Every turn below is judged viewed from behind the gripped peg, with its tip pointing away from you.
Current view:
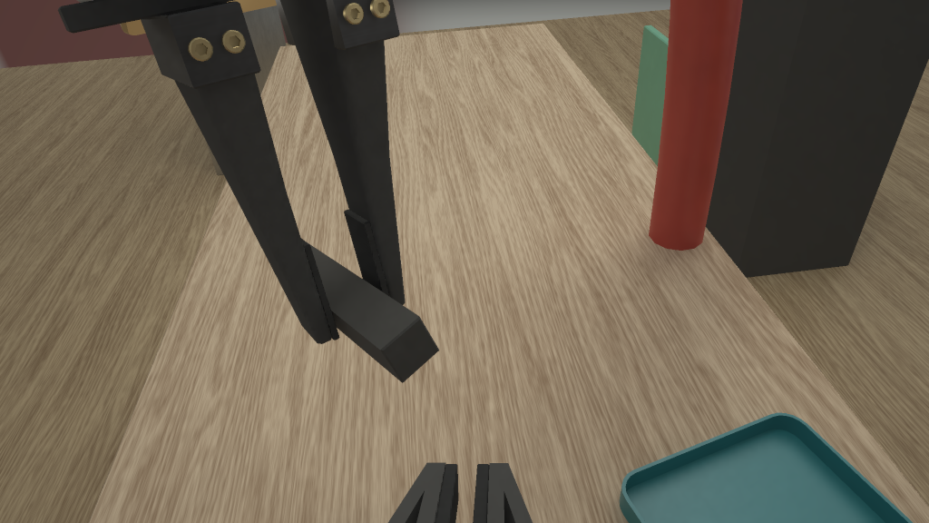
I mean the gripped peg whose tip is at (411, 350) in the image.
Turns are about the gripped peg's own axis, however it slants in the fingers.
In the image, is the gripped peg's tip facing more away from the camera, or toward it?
Toward

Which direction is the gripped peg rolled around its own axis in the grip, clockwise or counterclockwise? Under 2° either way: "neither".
Clockwise

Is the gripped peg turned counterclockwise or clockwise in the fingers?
Clockwise
